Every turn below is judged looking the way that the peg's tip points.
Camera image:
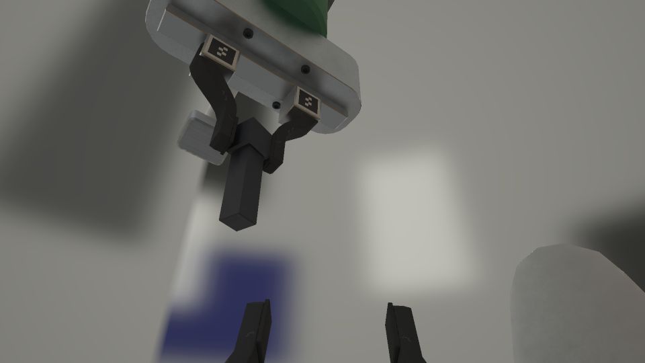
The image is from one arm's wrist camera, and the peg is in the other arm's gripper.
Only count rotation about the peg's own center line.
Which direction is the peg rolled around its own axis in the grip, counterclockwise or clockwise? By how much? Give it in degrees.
counterclockwise, 23 deg
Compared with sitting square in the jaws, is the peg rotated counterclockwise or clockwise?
counterclockwise
